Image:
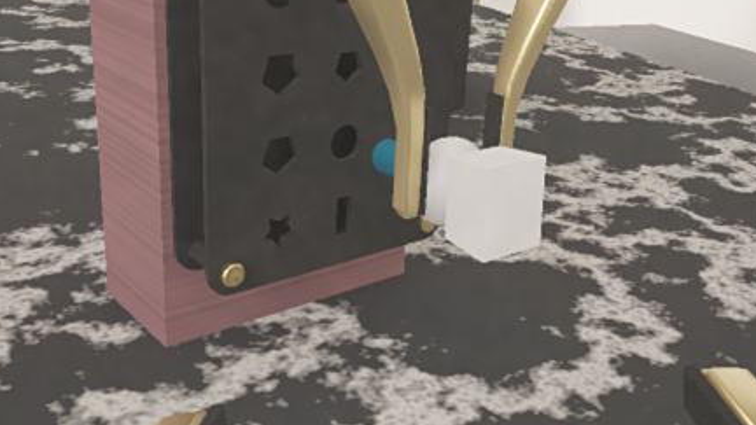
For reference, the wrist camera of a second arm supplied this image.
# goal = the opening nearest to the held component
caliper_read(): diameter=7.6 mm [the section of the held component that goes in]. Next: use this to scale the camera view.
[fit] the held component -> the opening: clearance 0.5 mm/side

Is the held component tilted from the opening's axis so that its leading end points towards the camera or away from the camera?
Away

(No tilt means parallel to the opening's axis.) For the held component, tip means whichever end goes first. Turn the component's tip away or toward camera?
toward

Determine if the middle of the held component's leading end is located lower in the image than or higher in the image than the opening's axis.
Higher

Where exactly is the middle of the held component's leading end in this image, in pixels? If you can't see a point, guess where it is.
(385,155)

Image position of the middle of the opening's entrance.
(346,142)

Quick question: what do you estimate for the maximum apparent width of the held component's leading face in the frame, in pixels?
33

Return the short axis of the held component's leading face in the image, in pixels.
26

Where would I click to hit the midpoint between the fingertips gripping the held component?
(452,202)

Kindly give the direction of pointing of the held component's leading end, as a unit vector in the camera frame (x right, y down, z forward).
[-0.63, -0.27, 0.73]

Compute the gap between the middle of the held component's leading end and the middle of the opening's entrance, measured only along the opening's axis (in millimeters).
14.9

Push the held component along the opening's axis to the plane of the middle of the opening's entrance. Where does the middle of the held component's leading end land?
(346,137)
